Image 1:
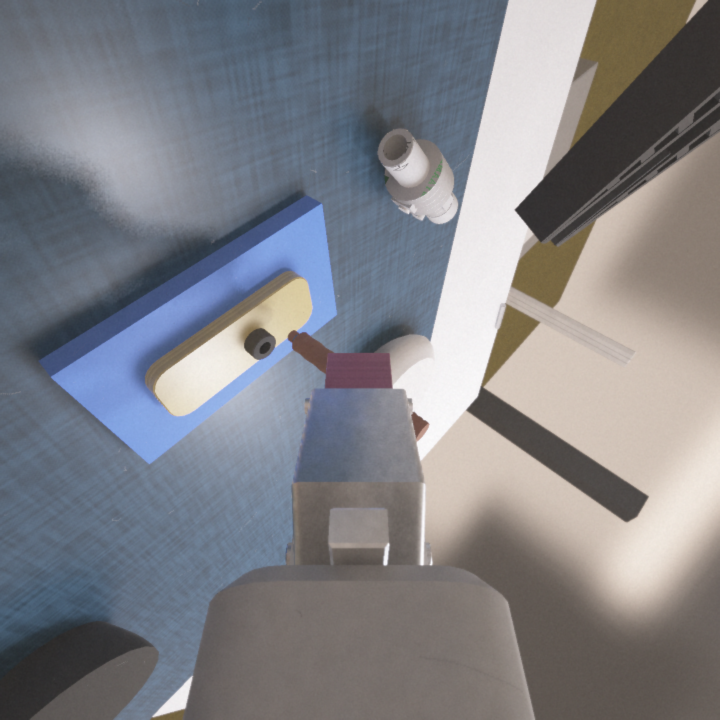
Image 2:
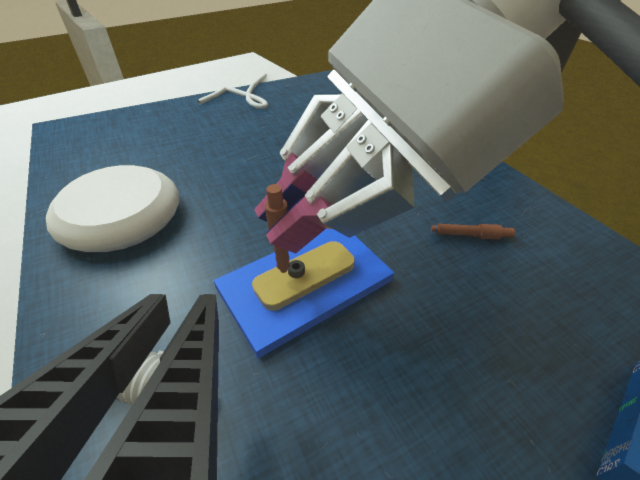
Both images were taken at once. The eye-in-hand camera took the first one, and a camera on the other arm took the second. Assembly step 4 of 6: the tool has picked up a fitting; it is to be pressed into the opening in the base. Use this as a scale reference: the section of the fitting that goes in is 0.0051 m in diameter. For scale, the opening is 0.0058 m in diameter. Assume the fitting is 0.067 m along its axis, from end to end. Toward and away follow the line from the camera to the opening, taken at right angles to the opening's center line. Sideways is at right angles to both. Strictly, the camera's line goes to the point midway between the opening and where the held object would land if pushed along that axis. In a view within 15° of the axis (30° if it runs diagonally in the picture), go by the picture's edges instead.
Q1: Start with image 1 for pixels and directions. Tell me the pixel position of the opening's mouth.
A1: (265,348)

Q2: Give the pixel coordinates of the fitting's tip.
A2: (291,335)

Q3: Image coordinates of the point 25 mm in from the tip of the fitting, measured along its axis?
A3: (335,368)

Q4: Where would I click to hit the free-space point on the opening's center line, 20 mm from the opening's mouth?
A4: (297,375)

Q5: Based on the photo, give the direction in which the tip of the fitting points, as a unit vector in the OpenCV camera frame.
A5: [-0.74, -0.53, 0.41]

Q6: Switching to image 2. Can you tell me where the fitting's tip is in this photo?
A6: (283,270)

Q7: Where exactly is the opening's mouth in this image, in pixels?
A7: (296,266)

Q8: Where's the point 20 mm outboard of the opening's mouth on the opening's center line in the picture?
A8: (295,245)

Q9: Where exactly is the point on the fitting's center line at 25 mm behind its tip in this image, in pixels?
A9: (280,243)

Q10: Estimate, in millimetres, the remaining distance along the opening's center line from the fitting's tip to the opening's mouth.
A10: 4.9 mm

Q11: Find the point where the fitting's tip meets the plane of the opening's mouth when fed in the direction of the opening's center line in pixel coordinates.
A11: (284,274)

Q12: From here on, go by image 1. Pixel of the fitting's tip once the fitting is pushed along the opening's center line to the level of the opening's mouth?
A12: (284,329)

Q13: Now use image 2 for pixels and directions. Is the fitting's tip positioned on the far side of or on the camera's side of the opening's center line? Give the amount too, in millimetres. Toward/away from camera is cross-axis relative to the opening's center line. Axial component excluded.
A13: 7.1 mm to the camera's side

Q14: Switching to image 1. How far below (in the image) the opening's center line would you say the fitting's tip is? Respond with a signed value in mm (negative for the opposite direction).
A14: -10.9

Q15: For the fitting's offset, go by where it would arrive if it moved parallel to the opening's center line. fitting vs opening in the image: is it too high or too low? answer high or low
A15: high
